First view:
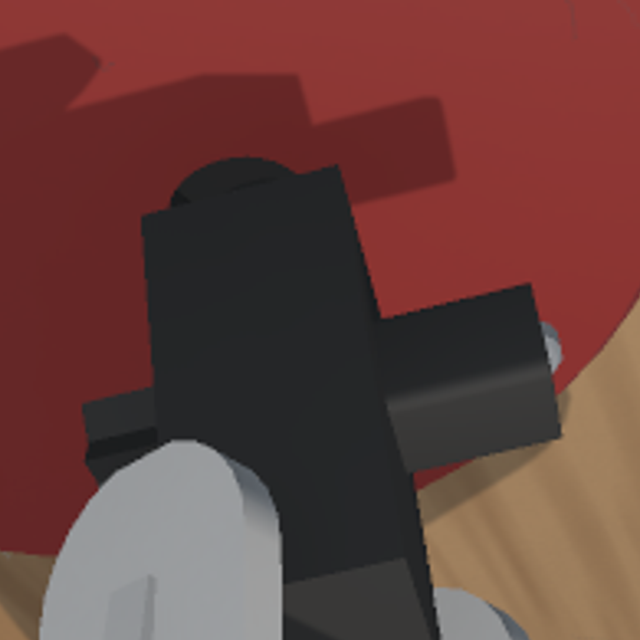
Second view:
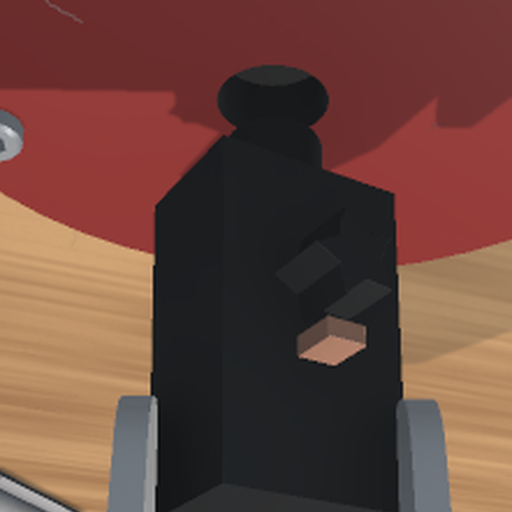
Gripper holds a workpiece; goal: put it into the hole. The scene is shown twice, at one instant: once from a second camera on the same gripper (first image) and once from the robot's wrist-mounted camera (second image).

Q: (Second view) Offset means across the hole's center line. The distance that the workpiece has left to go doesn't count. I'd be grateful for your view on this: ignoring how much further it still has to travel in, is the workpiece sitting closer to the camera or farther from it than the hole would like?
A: farther

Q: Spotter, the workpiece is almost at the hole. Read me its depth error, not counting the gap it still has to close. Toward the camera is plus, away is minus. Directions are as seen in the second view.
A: -2.1 mm

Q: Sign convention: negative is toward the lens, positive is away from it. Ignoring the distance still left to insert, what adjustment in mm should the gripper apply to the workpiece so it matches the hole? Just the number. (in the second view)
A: -2.1
